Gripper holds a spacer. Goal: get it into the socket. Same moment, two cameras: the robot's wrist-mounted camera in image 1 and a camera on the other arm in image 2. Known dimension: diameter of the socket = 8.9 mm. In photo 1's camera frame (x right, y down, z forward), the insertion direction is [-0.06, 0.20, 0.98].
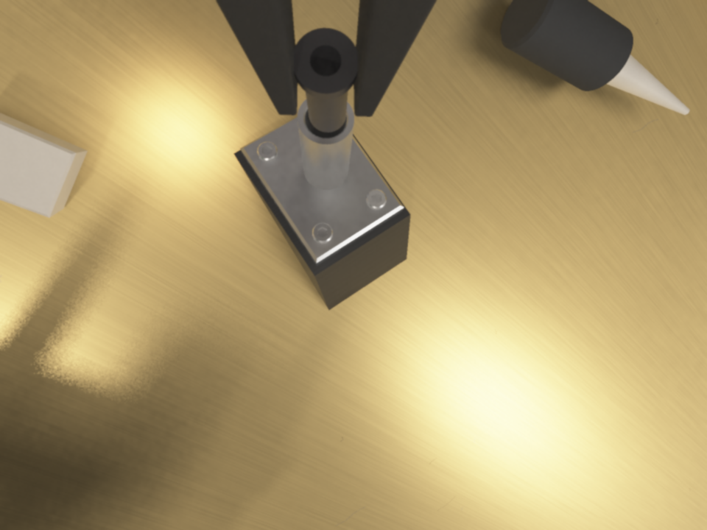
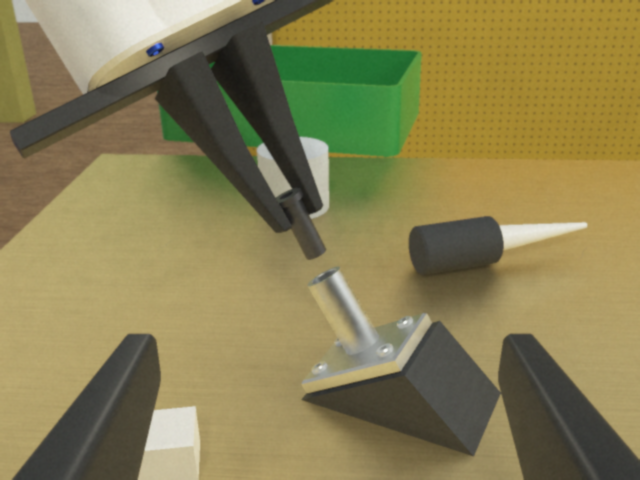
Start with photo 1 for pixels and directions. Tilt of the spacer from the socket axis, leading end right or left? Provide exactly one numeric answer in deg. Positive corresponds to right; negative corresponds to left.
1
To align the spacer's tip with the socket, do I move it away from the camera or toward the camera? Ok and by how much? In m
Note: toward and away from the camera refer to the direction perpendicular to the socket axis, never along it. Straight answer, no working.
Away, 0.0038 m
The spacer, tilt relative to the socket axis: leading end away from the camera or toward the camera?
Away
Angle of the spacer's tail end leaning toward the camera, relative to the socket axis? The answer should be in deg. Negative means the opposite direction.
10
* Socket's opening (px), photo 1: (325, 118)
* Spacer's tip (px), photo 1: (327, 113)
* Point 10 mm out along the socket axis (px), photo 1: (325, 90)
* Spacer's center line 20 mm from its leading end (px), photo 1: (325, 64)
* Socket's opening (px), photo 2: (323, 276)
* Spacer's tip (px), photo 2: (316, 253)
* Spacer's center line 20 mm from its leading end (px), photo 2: (288, 199)
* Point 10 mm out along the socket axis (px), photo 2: (308, 249)
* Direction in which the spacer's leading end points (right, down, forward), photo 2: [0.43, 0.84, 0.33]
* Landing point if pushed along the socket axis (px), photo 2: (329, 276)
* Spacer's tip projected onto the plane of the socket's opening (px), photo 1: (327, 134)
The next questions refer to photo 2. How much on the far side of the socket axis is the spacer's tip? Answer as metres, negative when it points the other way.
-0.0035
